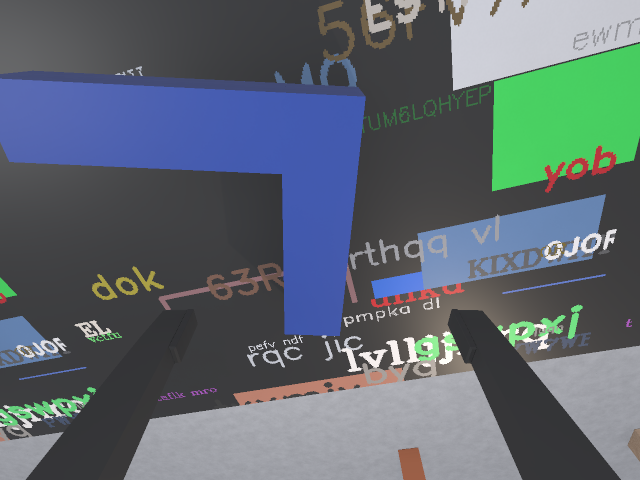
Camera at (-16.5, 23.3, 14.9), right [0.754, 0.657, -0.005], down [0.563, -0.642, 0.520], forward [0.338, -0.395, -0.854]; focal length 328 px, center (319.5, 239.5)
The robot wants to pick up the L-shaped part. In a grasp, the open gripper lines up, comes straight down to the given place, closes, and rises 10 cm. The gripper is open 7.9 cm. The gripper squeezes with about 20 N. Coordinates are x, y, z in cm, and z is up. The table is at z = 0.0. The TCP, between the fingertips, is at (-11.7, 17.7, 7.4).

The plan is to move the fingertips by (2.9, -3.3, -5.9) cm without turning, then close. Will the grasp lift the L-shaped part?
Yes.

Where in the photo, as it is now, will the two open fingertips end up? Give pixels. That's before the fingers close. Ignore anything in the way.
(248, 297) and (395, 297)

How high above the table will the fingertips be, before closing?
1.5 cm

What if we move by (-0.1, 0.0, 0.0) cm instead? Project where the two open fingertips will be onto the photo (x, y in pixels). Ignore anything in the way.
(193, 314) and (447, 314)

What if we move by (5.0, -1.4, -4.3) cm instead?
(299, 317) and (460, 317)
